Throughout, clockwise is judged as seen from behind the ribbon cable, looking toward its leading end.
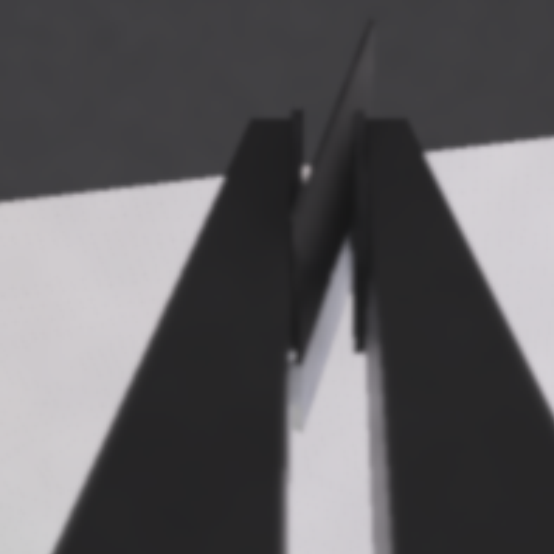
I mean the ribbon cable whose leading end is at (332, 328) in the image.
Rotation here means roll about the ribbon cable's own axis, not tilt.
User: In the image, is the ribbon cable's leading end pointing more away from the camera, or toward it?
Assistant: away

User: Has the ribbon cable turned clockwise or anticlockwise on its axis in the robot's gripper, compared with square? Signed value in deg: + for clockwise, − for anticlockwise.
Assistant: 16

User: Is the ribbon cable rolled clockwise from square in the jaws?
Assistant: yes
